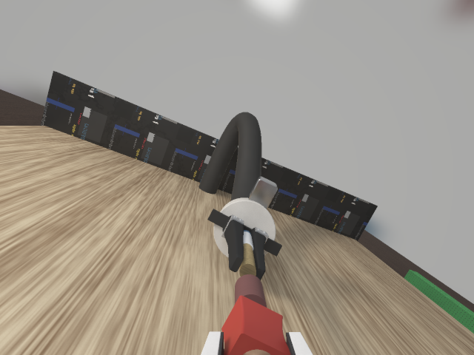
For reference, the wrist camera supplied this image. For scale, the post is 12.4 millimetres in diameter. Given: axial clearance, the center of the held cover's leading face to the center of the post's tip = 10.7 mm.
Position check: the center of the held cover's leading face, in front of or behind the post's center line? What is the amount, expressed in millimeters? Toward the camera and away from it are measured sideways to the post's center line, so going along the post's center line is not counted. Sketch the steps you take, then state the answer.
Leading end at (248, 287), post at (247, 272)
Gap along the axis ≈ 10.7 mm
Pushed straight on, it lands at (248, 279)
Its miss has a component of 7.5 px away from the viewer
Scale that way ≈ 1.38 px/mm
Offset = 7.5 / 1.38 = 5.4 mm
So: Behind, 5.4 mm

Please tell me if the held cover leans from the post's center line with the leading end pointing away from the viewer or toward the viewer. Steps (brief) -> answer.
Leading end at (248, 287)
30 mm back along its center line: (251, 321)
If it were straight, that would be at (250, 316)
The difference has a component of 5.5 px away from the viewer
At about 1.88 px/mm, that's 5.5 / 1.88 = 2.9 mm
Its back end leans asin(2.9 / 30) = 6° that way, so its leading end points toward the viewer
So: Toward

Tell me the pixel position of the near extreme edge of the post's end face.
(247, 263)

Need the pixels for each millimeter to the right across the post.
1.4

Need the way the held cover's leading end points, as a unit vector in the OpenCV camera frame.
[0.00, -0.09, 1.00]

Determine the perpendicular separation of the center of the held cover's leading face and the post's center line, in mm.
5.5 mm

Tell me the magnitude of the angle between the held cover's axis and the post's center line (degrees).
6°
